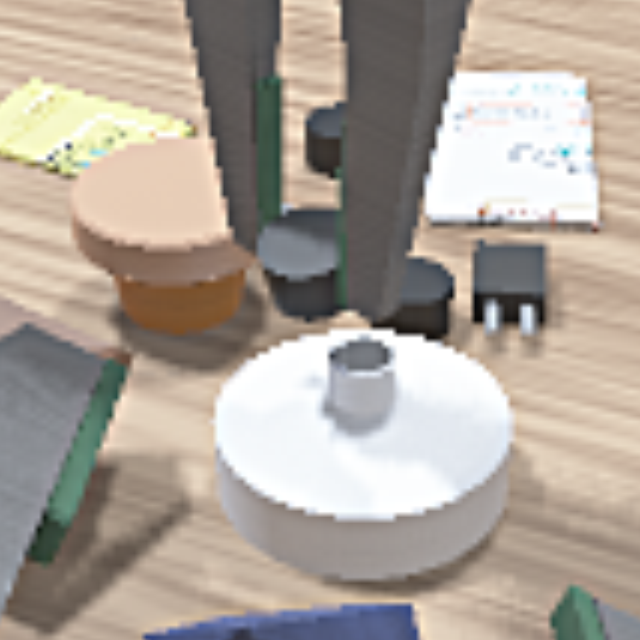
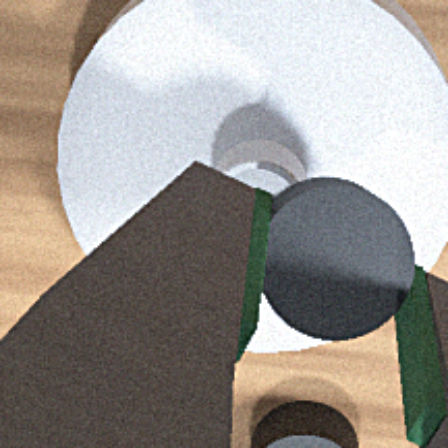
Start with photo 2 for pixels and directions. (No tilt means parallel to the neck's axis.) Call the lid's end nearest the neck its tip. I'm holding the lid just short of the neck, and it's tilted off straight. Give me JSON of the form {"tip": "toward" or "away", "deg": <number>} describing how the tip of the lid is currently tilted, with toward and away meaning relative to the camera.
{"tip": "away", "deg": 14}
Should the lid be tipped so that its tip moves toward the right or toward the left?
Its tip should move toward the right.
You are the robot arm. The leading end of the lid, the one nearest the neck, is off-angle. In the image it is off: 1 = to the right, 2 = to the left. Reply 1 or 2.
2
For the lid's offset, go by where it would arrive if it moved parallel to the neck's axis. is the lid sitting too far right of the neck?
yes
